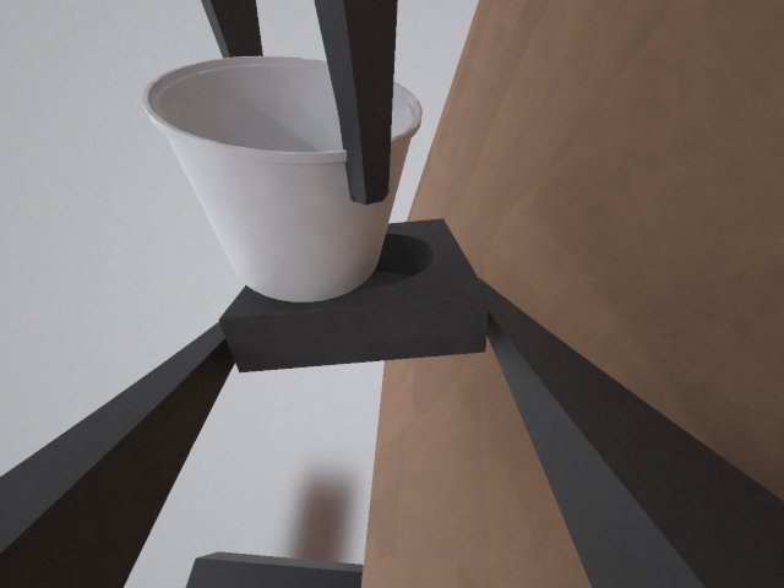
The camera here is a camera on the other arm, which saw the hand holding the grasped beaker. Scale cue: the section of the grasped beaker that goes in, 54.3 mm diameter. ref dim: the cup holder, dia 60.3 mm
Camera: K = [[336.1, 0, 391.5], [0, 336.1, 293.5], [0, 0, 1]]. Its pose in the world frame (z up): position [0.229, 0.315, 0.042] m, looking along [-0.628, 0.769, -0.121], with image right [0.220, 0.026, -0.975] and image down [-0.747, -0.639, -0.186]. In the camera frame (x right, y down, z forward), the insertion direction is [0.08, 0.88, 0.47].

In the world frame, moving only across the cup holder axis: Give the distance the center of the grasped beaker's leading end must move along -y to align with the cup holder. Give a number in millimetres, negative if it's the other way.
-13.3
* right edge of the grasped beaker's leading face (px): [377, 244]
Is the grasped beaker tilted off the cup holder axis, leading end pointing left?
yes
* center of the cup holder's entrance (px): [363, 256]
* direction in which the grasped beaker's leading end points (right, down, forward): [-0.11, 0.67, 0.73]
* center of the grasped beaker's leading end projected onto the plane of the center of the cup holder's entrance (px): [313, 272]
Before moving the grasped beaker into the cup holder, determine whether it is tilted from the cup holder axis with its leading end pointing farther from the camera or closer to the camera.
farther
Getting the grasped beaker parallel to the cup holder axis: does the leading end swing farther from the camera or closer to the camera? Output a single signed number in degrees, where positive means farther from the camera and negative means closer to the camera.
-21
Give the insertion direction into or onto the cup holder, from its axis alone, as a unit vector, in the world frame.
[-0.93, -0.19, -0.30]
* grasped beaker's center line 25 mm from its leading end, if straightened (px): [293, 180]
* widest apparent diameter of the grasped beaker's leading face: 148 px
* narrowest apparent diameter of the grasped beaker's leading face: 94 px
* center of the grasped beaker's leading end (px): [308, 248]
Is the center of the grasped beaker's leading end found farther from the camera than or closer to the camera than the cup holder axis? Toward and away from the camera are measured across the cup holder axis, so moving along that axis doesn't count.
closer
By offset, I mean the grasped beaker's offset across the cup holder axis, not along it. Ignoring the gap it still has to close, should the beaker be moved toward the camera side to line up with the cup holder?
No
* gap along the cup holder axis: 10.3 mm
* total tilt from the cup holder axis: 22°
